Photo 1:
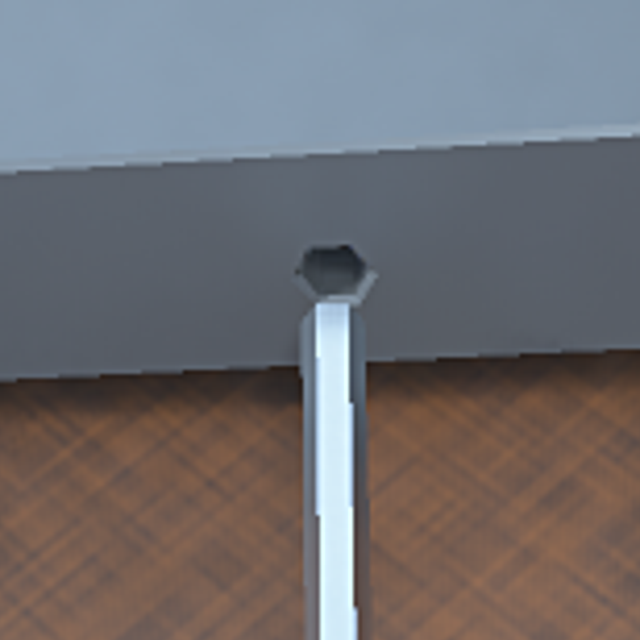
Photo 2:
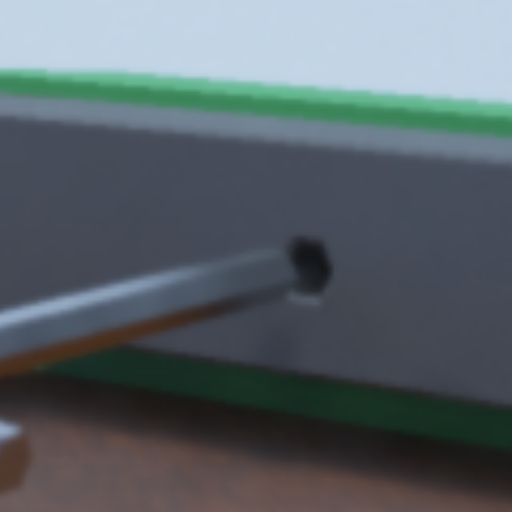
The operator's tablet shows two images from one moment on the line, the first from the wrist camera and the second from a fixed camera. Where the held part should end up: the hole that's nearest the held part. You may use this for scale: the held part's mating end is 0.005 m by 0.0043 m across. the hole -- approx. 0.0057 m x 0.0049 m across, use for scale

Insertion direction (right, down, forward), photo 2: [0.65, -0.05, 0.76]
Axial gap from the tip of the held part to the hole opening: 4.3 mm
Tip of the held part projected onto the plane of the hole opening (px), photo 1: (334, 277)
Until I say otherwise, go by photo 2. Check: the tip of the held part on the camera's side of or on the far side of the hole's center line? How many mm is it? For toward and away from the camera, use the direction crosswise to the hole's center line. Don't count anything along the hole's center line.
0.0 mm
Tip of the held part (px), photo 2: (277, 273)
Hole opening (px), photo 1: (334, 277)
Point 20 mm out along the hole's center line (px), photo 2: (169, 279)
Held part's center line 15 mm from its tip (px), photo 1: (335, 482)
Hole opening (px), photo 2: (305, 270)
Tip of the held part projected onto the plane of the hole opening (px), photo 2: (305, 271)
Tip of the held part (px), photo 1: (333, 318)
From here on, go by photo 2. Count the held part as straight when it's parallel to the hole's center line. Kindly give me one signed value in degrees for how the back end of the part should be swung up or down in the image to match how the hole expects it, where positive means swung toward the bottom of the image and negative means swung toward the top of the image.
-6°
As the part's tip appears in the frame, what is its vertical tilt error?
Tip tilted up
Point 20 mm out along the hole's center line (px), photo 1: (328, 475)
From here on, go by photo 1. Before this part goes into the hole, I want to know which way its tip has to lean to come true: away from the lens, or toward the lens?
Away from the lens
